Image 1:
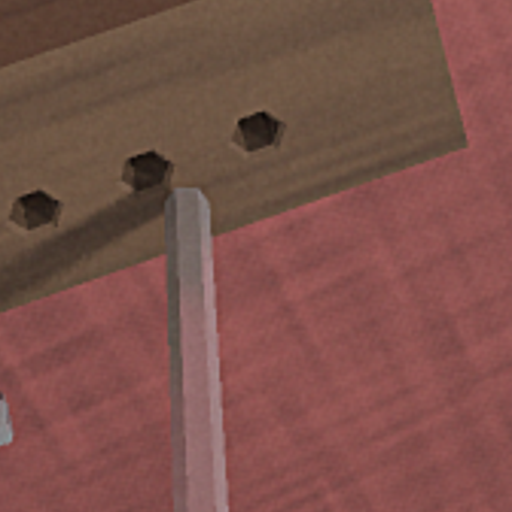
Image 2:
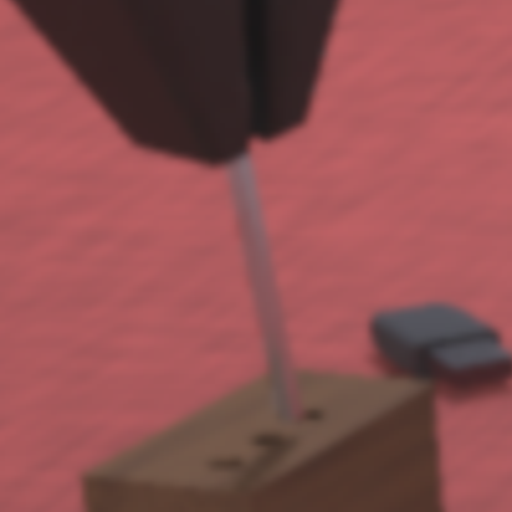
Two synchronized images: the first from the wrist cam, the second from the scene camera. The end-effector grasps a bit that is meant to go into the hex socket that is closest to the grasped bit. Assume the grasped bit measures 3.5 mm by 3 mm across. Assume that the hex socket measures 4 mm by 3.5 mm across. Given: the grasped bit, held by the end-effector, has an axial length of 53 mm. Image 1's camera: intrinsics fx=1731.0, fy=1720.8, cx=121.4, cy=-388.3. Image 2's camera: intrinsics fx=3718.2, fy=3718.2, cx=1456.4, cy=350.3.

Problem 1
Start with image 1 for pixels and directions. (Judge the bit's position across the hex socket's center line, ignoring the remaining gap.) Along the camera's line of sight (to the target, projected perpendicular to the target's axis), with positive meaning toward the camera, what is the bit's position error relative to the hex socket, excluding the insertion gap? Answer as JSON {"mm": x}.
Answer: {"mm": -2}
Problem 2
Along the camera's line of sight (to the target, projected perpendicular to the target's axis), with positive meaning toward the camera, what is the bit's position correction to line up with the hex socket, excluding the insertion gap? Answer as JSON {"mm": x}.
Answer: {"mm": 2}
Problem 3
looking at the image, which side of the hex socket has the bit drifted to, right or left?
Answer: right
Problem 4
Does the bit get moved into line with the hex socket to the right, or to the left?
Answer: left
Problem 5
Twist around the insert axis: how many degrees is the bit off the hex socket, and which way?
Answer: 16°, clockwise
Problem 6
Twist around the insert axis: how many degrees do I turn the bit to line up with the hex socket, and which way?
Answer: 16°, counterclockwise
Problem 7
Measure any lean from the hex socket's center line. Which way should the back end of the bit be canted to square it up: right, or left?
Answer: It should be canted right.
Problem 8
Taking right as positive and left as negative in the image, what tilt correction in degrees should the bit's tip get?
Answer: -10°
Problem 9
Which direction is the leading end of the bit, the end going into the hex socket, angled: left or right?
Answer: right
